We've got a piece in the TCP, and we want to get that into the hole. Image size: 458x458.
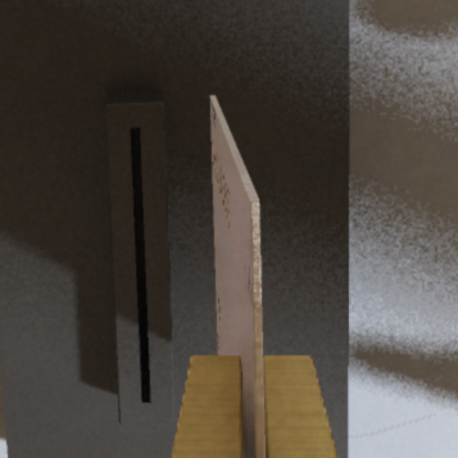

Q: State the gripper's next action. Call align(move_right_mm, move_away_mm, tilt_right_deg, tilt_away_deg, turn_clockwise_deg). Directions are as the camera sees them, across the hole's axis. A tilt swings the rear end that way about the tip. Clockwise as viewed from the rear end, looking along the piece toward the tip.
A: align(-14.4, 6.4, 1, 5, 0)
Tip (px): [216, 244]
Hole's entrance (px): [140, 269]
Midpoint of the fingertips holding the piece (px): [251, 396]
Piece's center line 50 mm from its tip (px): [235, 344]
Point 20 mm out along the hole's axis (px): [141, 313]
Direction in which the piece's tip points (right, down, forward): [-0.07, -0.11, 0.99]
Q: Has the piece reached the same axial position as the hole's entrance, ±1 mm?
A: No
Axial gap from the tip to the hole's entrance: 8.7 mm
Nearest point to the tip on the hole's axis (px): [140, 287]
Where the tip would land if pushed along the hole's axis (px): [213, 228]
